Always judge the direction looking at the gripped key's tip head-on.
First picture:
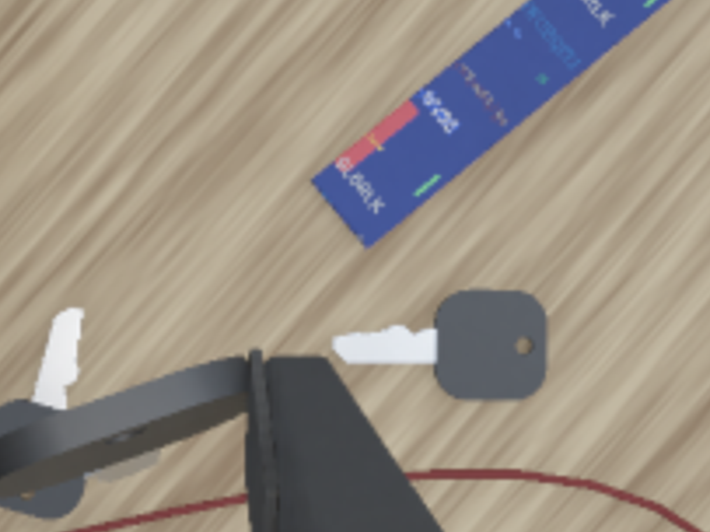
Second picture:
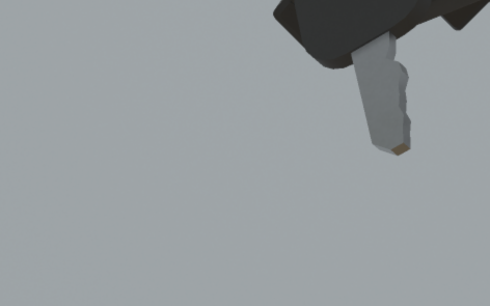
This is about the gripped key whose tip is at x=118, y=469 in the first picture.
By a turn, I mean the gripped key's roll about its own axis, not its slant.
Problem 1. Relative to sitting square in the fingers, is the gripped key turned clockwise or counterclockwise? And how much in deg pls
Clockwise, 20°
